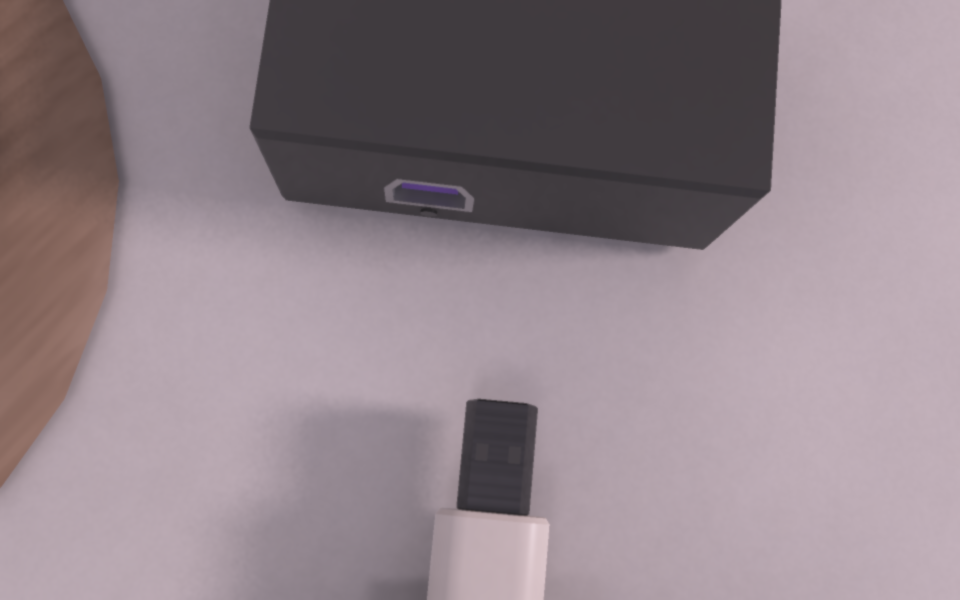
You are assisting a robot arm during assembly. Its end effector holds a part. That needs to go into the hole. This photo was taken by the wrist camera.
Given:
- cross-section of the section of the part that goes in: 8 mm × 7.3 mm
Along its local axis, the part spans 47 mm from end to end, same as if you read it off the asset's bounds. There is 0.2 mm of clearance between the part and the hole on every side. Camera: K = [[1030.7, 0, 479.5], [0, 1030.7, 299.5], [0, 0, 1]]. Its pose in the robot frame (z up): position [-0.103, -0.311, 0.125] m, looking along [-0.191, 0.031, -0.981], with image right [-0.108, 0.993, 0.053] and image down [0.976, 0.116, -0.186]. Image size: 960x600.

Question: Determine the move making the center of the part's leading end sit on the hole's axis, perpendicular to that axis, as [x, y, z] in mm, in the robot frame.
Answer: [0.0, -10.8, 2.5]
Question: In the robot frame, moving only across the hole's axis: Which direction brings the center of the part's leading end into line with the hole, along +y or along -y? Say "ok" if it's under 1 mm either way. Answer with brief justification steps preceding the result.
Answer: Move right ≈ -10.8 mm, along [0.00, 1.00, 0.02]
Move to the far side ≈ -2.7 mm, along [0.00, 0.02, -1.00]
y: -10.8 × 1.0 + -2.7 × 0.02 = -10.9 mm
Answer: -y
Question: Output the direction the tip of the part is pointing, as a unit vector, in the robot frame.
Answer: [-1.00, -0.02, 0.01]
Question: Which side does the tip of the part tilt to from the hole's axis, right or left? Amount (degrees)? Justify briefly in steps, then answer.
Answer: Tip at (502, 403)
10 mm back along its center line: (494, 494)
If it were straight, that would be at (492, 494)
The difference has a component of 1.4 px right
At about 9.11 px/mm, that's 1.4 / 9.11 = 0.2 mm
Its tail end leans asin(0.2 / 10) = 1° that way, so its tip points left
Answer: 1° left
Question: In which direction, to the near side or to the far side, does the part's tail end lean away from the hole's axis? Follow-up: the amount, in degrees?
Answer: 0°
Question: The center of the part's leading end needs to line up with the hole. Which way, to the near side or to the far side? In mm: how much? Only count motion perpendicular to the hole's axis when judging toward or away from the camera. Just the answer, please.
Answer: 2.7 mm to the near side
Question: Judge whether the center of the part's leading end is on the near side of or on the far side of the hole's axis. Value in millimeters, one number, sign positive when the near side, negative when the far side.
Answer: -2.7
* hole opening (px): (429, 195)
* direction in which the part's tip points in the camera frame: [0.09, -0.98, 0.18]
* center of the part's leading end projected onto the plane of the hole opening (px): (522, 212)
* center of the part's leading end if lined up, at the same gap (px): (405, 390)
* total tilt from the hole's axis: 1°
